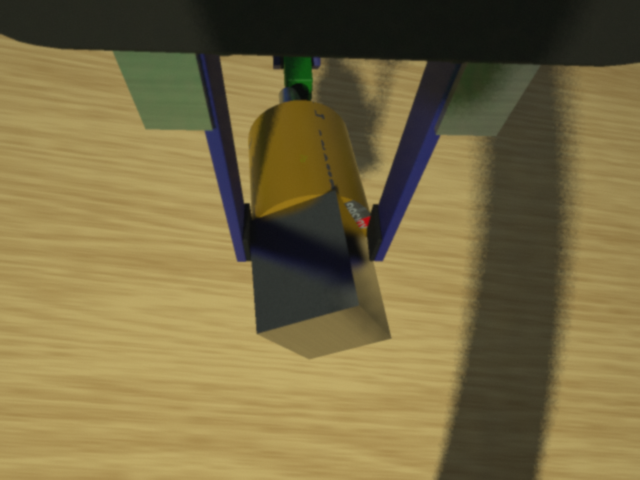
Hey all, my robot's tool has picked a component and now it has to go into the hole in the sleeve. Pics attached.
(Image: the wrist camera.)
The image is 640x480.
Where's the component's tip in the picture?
(292, 101)
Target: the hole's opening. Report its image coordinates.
(298, 99)
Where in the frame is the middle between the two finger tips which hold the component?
(310, 243)
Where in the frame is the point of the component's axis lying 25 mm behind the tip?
(299, 143)
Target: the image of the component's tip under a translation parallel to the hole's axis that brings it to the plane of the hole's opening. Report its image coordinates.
(292, 99)
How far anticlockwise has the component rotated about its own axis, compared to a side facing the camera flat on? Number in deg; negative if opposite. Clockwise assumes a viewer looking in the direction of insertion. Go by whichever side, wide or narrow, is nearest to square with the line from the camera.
18
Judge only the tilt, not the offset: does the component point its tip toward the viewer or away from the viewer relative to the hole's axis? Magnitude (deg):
1° away
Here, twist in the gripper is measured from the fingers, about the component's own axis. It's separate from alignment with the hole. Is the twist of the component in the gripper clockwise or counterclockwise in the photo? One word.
counterclockwise
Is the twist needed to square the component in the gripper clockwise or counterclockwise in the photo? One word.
clockwise
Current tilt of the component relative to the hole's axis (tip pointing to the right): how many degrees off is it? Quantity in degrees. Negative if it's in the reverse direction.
-4
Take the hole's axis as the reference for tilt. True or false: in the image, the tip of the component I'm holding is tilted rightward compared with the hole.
False
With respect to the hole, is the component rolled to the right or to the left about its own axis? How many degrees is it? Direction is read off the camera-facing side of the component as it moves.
25° left
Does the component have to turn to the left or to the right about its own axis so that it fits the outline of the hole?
Right
